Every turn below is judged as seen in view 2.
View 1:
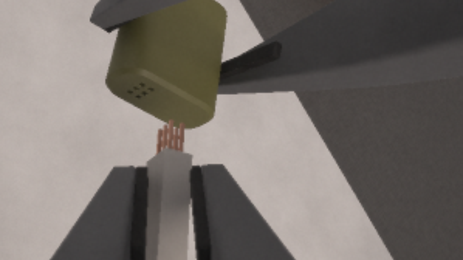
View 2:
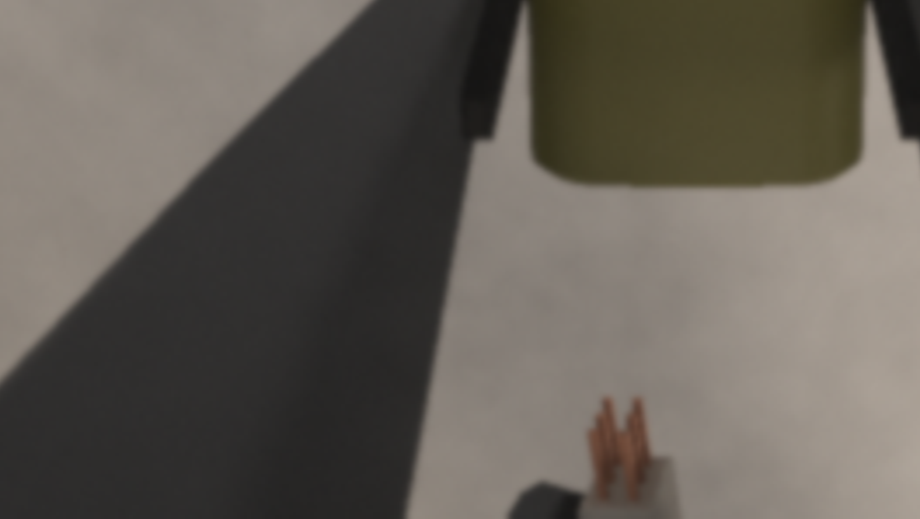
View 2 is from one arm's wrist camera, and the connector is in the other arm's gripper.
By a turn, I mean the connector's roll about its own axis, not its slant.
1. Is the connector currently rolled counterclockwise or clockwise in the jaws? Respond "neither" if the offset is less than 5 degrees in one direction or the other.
Counterclockwise
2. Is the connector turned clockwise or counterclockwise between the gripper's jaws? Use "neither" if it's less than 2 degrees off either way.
Counterclockwise
